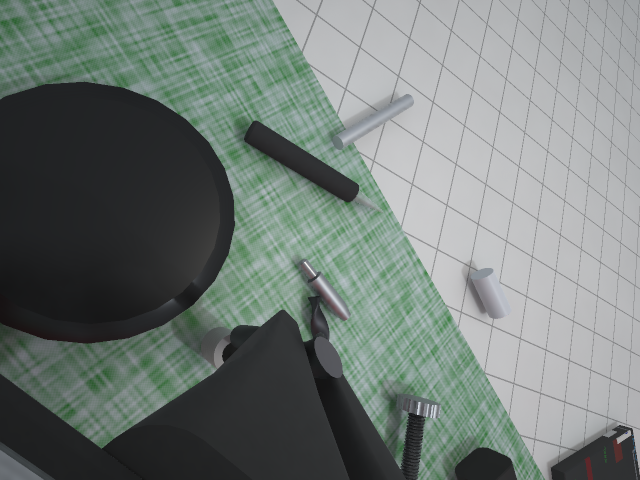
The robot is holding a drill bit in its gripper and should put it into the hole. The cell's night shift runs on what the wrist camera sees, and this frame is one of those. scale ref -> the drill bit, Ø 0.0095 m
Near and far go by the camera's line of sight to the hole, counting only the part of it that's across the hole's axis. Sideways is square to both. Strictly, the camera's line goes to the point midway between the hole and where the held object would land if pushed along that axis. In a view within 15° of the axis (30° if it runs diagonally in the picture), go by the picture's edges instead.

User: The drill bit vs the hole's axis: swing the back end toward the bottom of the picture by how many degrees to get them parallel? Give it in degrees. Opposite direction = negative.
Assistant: 2
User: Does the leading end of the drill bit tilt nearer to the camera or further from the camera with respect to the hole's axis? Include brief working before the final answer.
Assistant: If it were straight, the drill bit would be seen about 19° from end-on
It's seen about 12° from end-on
Its back end leans 19 - 12 = 7° nearer to the camera, so its leading end points further from the camera
So: Further
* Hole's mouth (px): (234, 354)
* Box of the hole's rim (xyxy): [222, 341, 246, 367]
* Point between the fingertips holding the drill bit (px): (297, 344)
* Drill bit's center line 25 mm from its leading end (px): (256, 340)
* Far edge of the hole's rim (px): (245, 359)
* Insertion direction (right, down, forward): [-0.48, 0.11, 0.87]
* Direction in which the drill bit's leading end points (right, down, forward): [-0.40, 0.20, 0.90]
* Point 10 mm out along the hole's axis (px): (242, 358)
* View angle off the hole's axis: 19 degrees
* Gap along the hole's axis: 2.9 mm
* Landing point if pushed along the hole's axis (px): (239, 335)
